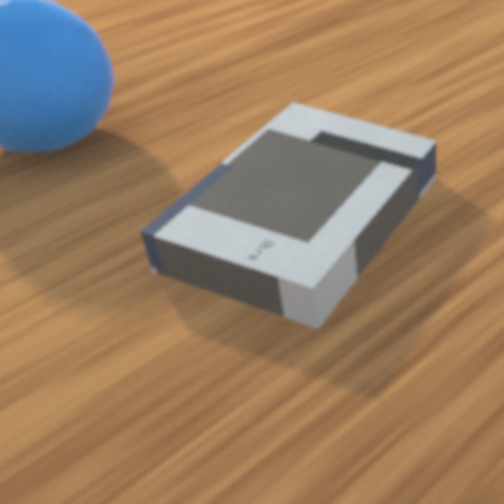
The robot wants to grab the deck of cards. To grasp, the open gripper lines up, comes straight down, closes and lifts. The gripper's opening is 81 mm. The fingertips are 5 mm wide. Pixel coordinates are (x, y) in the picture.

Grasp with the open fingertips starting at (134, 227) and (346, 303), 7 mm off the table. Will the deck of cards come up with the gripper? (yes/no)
yes
